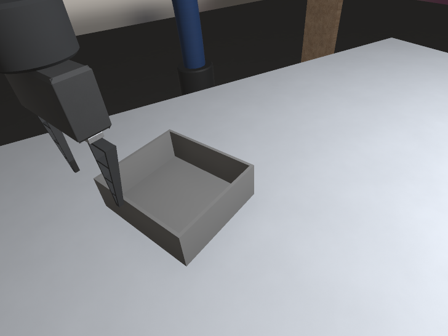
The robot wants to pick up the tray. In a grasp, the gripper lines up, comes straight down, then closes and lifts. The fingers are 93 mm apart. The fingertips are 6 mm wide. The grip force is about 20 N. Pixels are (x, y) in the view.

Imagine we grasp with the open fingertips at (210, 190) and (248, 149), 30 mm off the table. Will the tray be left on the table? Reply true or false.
false
